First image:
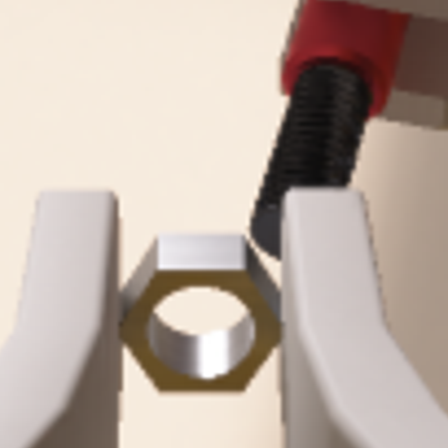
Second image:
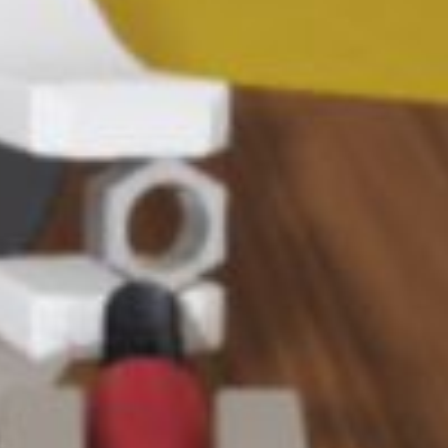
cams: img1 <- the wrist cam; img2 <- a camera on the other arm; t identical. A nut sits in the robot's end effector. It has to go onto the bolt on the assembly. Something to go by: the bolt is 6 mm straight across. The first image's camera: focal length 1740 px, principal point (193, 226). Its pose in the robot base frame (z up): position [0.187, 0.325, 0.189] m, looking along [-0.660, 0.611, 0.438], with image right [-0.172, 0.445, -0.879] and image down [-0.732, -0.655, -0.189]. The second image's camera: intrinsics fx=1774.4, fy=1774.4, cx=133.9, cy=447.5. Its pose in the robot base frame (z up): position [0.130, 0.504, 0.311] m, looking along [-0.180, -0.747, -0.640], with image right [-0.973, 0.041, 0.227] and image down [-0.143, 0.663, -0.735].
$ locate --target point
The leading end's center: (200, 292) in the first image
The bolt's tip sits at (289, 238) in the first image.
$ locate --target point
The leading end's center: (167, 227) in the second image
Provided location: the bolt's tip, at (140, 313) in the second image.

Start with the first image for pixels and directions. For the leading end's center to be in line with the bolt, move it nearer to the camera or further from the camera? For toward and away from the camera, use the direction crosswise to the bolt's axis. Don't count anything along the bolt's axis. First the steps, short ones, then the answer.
The first image: leading end at (200, 292), bolt at (289, 238)
The second image: leading end at (167, 227), bolt at (140, 313)
Let g be the gap along the axis, d the offset away from the first image's camera, and s the offset to the right in the first image
s ≈ -4.6 mm
In the first image it looks 5.2 mm out along the axis: 0.77 g + 0.64 d + 0.02 s = 5.2
In the second image it looks 2.2 mm across the axis (right is positive): 0.99 d + 0.12 s = 2.2
Solving: g = 4.6 mm, d = 2.8 mm
=> Nearer
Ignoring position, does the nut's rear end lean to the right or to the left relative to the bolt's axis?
Right
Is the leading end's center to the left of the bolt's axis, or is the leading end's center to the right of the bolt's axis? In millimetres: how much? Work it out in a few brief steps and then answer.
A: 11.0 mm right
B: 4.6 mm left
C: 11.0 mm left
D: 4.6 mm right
Leading end at (200, 292), bolt at (289, 238)
Gap along the axis ≈ 4.6 mm
Pushed straight on, it lands at (217, 242)
Its miss has a component of 67.6 px to the left
Scale that way ≈ 14.63 px/mm
Offset = 67.6 / 14.63 = 4.6 mm
=> B
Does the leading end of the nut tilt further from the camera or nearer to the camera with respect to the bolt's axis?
Further
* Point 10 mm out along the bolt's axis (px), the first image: (255, 351)
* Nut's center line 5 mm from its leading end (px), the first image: (200, 331)
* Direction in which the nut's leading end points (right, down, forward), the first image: [0.00, -0.49, 0.87]
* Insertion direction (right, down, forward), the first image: [0.25, -0.73, 0.63]
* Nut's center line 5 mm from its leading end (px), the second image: (143, 218)
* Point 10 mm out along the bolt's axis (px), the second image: (139, 259)
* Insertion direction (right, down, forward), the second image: [0.01, 0.50, -0.87]
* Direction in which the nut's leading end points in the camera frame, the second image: [0.36, 0.25, -0.90]
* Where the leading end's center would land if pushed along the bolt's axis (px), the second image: (169, 251)
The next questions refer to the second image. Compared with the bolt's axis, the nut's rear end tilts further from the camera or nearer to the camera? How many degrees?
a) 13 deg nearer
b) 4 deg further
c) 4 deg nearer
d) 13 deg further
d
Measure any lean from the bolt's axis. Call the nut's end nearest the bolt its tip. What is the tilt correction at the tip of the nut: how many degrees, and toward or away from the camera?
13° away from the camera
